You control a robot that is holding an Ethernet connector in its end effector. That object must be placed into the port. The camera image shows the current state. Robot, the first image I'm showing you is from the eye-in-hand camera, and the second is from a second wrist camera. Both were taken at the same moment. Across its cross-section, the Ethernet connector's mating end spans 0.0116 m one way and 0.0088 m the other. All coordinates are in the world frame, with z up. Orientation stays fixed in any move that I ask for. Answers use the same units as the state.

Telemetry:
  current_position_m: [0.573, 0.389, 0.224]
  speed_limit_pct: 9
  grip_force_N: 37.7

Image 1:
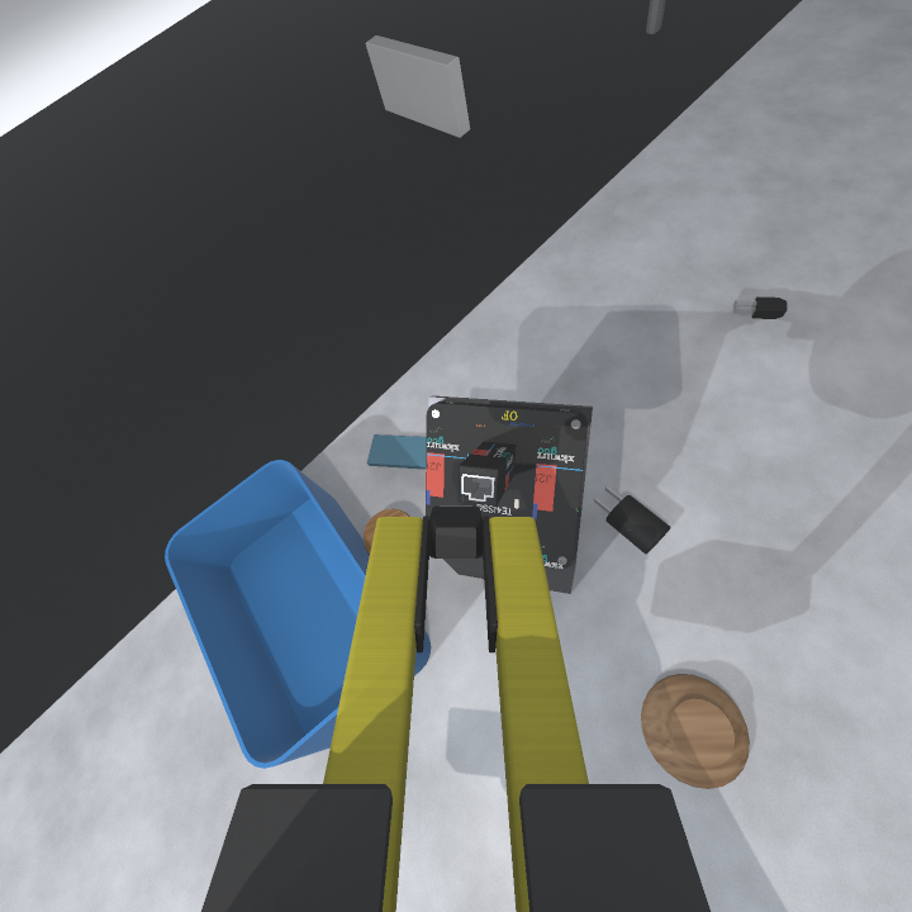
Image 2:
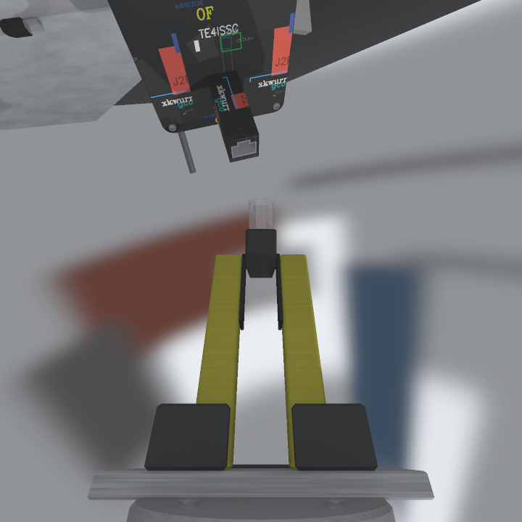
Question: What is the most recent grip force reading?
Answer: 37.7 N
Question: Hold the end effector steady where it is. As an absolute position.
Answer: [0.573, 0.389, 0.224]
